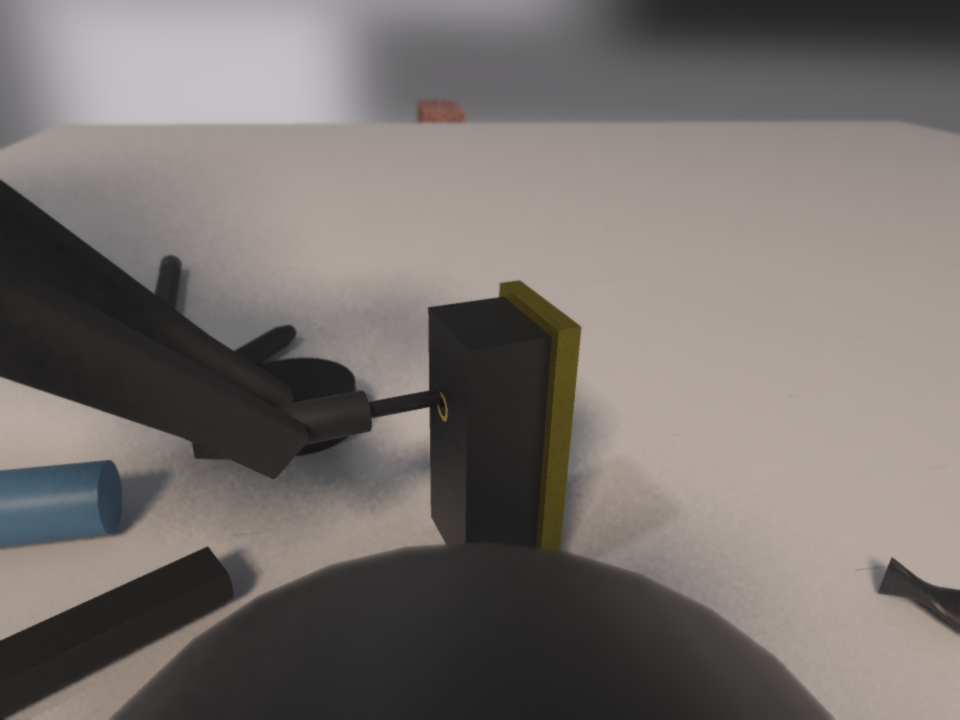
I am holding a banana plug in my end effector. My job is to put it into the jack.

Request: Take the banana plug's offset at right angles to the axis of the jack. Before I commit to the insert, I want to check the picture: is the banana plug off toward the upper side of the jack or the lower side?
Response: It's off toward the upper side in the picture.

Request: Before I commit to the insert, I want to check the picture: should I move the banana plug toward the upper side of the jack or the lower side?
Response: Move it toward the lower side in the picture.

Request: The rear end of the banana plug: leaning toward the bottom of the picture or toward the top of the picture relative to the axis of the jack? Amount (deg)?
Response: 0.0°

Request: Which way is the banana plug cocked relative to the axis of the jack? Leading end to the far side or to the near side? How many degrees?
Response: 0.0°

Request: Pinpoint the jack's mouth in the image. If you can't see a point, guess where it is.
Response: (442, 406)

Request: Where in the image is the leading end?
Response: (439, 396)

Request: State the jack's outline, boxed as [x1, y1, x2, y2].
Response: [438, 396, 445, 416]

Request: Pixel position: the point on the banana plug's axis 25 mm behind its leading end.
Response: (336, 416)

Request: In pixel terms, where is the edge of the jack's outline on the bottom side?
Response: (444, 416)

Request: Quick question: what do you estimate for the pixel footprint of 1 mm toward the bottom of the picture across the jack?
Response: 4.2

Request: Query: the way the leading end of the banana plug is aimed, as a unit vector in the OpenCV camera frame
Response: [0.92, -0.16, 0.36]

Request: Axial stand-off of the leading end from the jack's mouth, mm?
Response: 0.1 mm

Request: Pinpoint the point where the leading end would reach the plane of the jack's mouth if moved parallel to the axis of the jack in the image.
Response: (440, 396)
